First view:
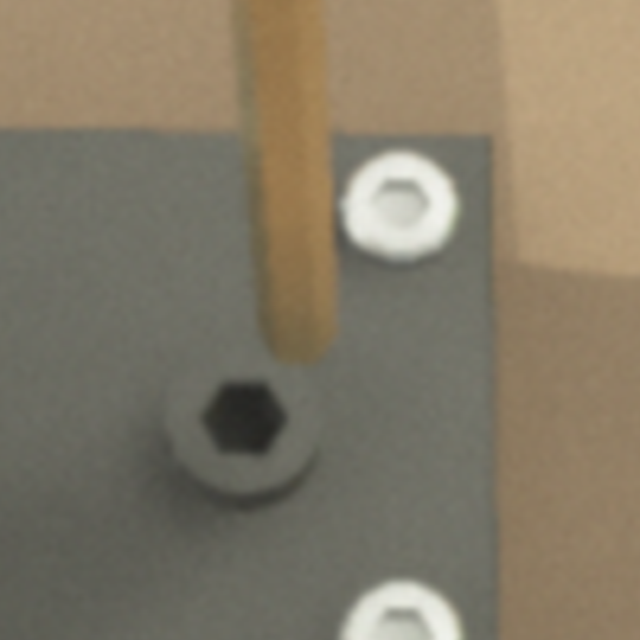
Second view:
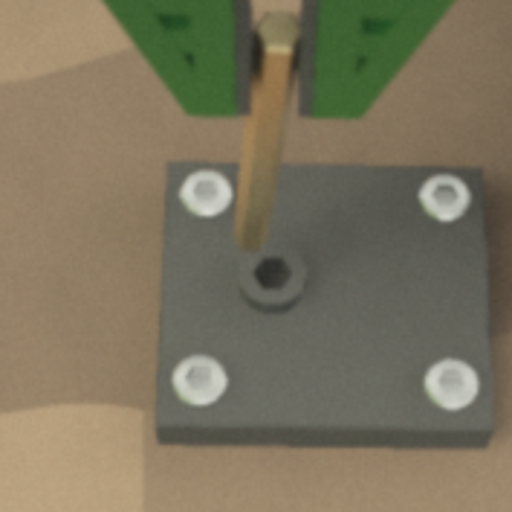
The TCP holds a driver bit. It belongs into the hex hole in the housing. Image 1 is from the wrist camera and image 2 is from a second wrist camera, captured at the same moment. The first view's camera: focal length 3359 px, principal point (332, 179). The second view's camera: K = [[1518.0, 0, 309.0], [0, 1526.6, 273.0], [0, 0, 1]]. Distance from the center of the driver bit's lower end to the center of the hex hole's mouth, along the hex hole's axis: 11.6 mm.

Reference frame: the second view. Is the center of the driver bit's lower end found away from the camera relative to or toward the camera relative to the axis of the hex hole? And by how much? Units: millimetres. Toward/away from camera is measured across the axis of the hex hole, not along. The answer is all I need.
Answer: Toward, 0.5 mm

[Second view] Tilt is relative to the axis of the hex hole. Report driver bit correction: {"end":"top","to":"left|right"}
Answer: {"end":"top","to":"left"}

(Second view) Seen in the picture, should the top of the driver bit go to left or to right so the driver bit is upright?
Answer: left

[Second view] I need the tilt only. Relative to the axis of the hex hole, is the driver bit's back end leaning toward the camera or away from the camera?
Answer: Toward
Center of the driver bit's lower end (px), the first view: (297, 334)
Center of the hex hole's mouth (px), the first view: (244, 418)
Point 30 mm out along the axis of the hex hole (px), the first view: (247, 206)
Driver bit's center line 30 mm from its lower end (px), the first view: (277, 16)
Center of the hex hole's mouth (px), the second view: (272, 273)
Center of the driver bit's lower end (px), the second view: (250, 237)
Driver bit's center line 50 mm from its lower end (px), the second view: (274, 67)
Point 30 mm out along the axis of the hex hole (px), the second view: (274, 162)
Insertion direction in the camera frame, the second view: [-0.03, 0.40, 0.92]
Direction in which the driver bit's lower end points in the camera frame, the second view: [-0.08, 0.28, 0.96]
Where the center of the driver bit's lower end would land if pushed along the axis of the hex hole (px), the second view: (250, 276)
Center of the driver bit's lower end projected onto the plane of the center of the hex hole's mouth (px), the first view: (293, 409)
